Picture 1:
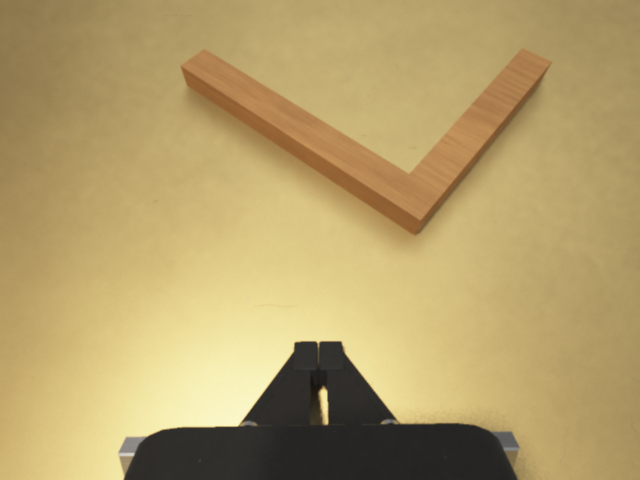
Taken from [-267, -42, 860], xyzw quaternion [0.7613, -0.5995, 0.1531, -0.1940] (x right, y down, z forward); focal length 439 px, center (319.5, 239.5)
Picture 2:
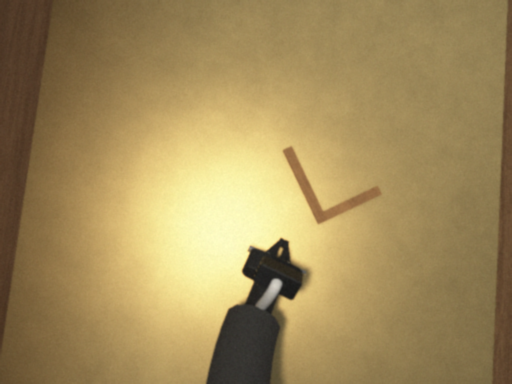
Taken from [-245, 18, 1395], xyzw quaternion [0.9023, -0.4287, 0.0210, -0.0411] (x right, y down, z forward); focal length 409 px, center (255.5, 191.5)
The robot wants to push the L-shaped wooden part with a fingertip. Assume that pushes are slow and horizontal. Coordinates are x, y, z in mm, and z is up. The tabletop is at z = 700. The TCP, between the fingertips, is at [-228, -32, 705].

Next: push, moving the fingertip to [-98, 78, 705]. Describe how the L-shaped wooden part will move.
It slides along with almost no turn.

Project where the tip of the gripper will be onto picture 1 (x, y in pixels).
[171, 56]

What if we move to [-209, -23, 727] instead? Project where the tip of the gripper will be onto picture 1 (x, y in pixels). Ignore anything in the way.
[305, 271]
